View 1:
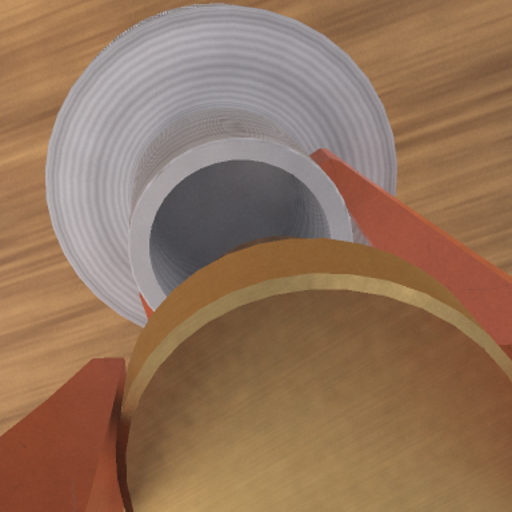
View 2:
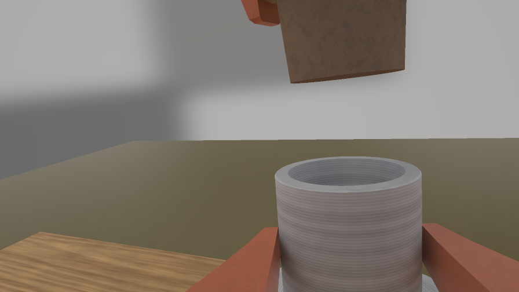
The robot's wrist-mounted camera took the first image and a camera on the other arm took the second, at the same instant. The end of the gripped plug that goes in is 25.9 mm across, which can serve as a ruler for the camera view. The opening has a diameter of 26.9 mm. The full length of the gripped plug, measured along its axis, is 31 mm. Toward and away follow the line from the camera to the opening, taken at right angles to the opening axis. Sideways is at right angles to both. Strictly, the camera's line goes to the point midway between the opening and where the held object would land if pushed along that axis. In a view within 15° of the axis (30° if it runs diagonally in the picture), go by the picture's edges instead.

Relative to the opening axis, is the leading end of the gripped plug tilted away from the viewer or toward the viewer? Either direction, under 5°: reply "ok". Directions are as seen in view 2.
ok

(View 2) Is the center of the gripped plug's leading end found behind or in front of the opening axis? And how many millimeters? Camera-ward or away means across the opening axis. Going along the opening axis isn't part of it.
In front, 4.3 mm

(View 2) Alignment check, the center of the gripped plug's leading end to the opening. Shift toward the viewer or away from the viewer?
Away

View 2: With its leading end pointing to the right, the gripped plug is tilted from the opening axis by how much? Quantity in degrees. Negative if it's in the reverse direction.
2.1

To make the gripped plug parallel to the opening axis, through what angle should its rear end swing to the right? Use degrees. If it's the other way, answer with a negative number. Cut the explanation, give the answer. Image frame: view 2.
2.1
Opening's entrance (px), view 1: (238, 247)
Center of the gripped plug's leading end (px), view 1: (281, 327)
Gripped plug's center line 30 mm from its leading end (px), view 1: (321, 468)
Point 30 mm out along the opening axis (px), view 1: (267, 330)
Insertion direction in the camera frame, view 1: [0.11, -0.22, 0.97]
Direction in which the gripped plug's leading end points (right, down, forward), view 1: [0.15, -0.23, 0.96]
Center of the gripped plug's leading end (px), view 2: (345, 76)
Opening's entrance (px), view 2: (344, 169)
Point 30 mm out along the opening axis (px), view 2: (339, 39)
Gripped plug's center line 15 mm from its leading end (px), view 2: (339, 4)
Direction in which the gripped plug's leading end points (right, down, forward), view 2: [0.11, 0.99, 0.13]
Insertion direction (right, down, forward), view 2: [0.08, 0.98, 0.16]
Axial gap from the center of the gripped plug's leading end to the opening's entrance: 21.6 mm
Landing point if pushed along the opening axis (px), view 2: (349, 174)
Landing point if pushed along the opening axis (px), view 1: (258, 268)

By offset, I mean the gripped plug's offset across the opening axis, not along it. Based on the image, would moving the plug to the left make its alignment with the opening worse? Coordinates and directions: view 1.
No

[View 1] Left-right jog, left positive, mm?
1.7 mm
